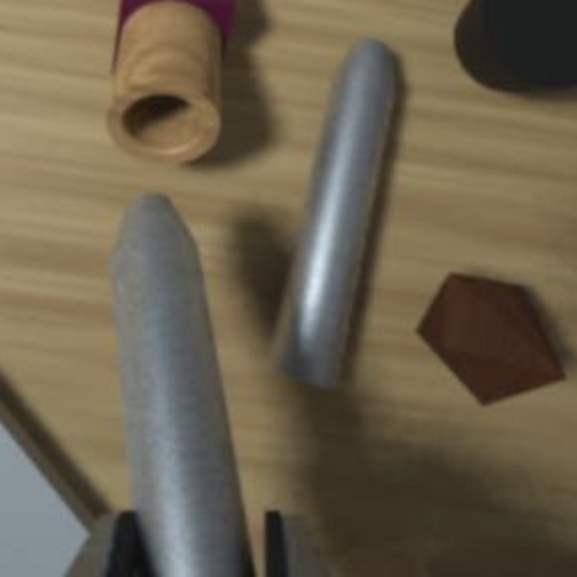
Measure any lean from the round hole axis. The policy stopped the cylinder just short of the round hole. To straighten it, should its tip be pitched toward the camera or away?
Its tip should be pitched away from the camera.
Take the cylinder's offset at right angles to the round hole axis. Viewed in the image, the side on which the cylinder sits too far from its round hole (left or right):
Left
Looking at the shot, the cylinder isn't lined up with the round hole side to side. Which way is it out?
Left
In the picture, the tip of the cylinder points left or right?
left
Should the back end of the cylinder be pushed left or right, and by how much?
Left, 12.7°
